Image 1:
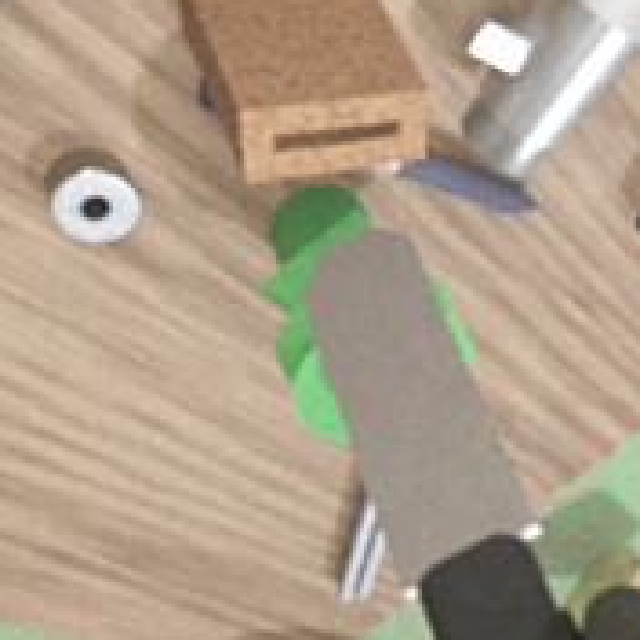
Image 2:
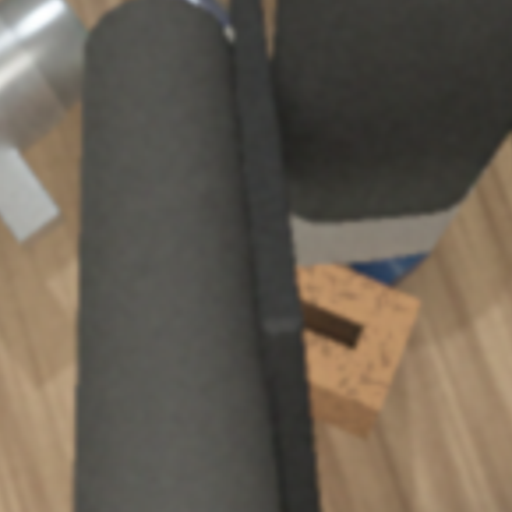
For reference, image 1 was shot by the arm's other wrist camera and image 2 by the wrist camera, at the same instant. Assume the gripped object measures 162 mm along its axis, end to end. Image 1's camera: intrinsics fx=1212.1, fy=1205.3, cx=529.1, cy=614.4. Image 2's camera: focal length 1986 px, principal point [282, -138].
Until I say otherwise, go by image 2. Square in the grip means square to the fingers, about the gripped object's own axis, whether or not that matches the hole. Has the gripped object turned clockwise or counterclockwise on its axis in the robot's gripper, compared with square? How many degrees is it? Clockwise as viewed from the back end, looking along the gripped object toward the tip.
Clockwise, 1.0°
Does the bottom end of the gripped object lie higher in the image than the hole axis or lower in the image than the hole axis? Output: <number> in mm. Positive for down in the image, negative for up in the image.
-2.0
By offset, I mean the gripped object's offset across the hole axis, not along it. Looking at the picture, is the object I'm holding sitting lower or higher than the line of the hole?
higher
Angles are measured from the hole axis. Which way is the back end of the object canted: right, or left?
It's canted right.
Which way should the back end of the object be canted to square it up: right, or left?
It should be canted left.
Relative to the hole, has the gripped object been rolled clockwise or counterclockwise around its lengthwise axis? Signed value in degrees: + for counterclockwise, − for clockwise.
27.9
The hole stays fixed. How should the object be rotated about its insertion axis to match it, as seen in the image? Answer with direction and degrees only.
clockwise 27.9 degrees
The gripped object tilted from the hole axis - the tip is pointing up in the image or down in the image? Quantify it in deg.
Up, 2.1°
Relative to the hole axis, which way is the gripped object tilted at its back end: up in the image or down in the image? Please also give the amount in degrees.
Down, 2.1°
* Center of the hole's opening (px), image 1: [337, 136]
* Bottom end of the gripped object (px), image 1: [343, 240]
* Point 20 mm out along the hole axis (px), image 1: [371, 207]
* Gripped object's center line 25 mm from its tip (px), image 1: [383, 339]
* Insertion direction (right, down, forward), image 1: [-0.37, -0.80, 0.46]
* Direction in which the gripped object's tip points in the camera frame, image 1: [-0.33, -0.80, 0.50]
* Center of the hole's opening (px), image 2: [276, 303]
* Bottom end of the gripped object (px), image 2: [331, 259]
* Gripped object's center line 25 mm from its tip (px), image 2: [341, 229]
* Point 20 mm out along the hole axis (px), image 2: [274, 278]
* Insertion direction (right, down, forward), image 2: [0.01, 0.35, 0.94]
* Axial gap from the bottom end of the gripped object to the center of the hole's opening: 21.9 mm
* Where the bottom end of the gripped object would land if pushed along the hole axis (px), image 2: [328, 287]
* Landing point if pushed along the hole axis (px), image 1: [307, 161]
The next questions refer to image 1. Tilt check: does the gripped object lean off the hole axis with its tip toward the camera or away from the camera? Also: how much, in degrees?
Away, 2.0°
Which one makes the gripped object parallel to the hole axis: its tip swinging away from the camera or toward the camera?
Toward
